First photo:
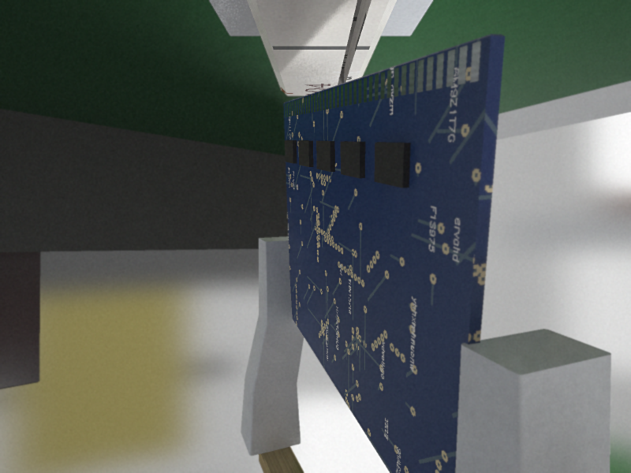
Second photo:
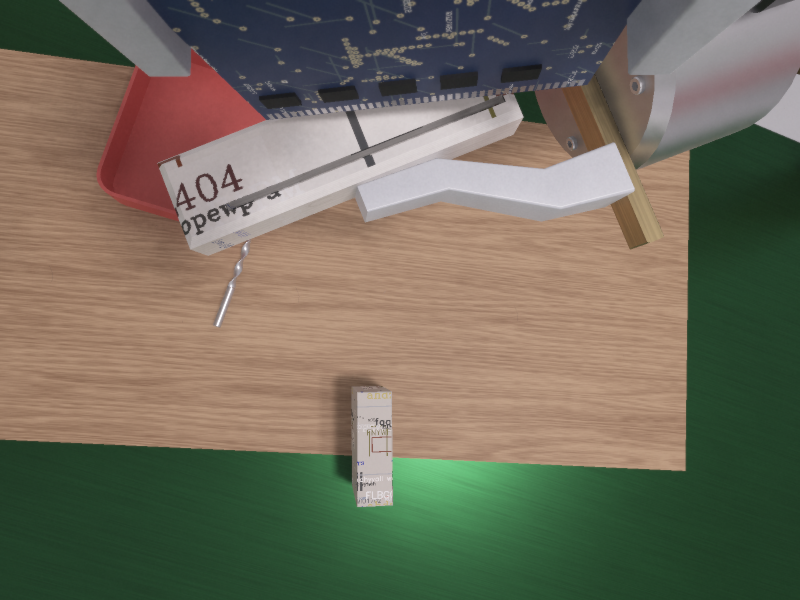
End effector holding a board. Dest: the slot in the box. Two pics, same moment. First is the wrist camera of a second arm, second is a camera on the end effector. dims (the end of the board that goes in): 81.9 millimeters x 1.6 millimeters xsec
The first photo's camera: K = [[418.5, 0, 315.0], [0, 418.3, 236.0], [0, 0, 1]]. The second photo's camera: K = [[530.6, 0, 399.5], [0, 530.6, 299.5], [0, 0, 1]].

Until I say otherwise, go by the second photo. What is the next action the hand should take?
Tilt the board's tail end 5° to the right and 3° away from the viewer, pivoting on its leading end. Turn it 18° anticlockwise, as seen from its tail end. Move the board 15.6 mm to the left and 9.0 mm toward the viewer. Then push it straight in.
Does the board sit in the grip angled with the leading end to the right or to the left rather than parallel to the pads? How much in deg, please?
Right, 5°
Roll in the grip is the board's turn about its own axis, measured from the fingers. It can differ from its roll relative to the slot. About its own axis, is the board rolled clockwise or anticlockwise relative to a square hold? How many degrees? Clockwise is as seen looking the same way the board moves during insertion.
Anticlockwise, 4°
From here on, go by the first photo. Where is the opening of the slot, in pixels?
[351, 48]
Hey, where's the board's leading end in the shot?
[340, 85]
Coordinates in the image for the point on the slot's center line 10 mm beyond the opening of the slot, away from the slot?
[350, 94]
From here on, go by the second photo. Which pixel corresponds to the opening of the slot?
[365, 152]
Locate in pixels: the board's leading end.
[422, 100]
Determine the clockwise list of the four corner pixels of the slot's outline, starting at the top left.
[229, 202], [498, 95], [501, 103], [232, 210]
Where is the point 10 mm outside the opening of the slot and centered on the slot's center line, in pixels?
[363, 140]
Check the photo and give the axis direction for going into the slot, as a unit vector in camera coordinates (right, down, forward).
[0.01, 0.05, 1.00]
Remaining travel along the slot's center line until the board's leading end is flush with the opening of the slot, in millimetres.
11.7 mm
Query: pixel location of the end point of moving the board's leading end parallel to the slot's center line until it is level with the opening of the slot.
[420, 118]
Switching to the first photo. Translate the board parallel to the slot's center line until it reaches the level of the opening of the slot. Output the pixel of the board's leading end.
[340, 17]
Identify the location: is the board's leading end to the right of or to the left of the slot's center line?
Left
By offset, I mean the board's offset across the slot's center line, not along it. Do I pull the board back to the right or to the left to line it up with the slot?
right
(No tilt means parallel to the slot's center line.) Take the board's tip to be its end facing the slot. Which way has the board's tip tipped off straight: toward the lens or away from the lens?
Toward the lens, by 6°.
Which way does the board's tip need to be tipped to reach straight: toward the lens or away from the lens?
Away from the lens, by 6°.
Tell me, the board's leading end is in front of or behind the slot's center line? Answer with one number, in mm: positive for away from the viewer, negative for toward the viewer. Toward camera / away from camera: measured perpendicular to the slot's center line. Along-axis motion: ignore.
-17.9
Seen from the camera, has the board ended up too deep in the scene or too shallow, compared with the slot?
Too shallow
